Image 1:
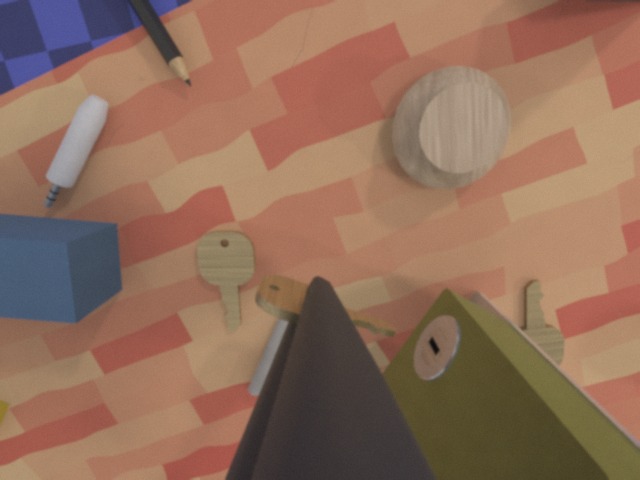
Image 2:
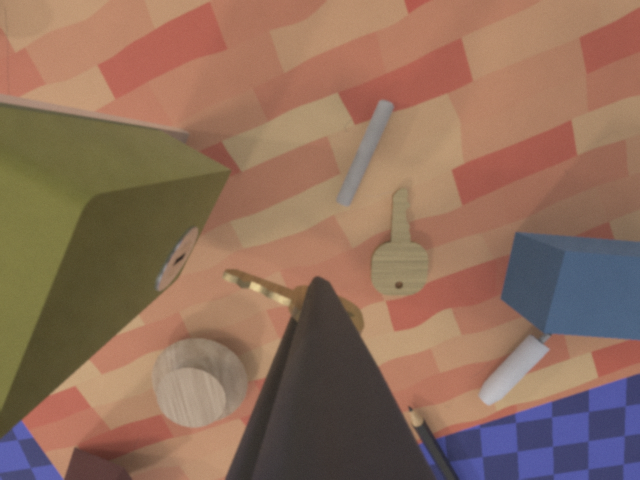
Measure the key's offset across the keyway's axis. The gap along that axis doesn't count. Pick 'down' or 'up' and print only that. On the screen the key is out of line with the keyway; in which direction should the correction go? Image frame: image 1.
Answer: up
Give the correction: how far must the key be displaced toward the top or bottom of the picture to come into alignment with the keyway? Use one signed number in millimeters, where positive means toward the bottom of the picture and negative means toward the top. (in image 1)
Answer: -2.6 mm
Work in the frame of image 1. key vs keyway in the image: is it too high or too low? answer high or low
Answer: low
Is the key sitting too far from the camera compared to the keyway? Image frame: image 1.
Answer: Yes
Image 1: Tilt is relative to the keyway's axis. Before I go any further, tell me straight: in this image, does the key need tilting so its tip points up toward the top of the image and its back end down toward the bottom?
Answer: No
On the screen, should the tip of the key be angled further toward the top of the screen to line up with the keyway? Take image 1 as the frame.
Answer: No
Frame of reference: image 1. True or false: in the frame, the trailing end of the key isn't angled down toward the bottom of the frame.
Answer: False
